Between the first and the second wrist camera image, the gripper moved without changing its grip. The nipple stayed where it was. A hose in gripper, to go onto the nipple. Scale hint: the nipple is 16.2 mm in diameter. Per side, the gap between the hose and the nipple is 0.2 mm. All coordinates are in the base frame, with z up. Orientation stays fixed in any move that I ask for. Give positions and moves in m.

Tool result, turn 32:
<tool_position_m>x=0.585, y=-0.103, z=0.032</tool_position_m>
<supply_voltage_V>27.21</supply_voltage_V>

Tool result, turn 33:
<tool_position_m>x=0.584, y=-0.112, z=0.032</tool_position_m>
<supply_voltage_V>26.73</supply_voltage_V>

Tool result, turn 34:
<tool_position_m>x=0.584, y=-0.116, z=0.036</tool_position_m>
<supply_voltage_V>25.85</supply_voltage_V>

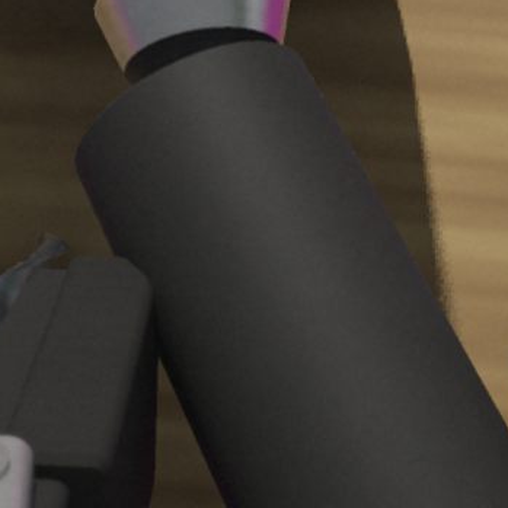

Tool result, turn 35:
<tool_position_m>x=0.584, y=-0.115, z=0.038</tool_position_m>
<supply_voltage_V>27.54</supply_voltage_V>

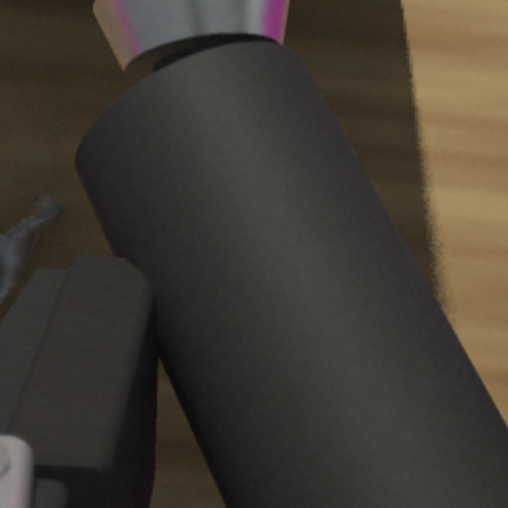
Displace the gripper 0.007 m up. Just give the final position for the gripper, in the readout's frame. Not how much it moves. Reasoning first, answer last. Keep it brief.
Now at x=0.584, y=-0.115, z=0.038
Move by x=0.000, y=0.000, z=0.007
x: 0.584 + 0.000 = 0.584
y: -0.115 + 0.000 = -0.115
z: 0.038 + 0.007 = 0.045
So: x=0.584, y=-0.115, z=0.045
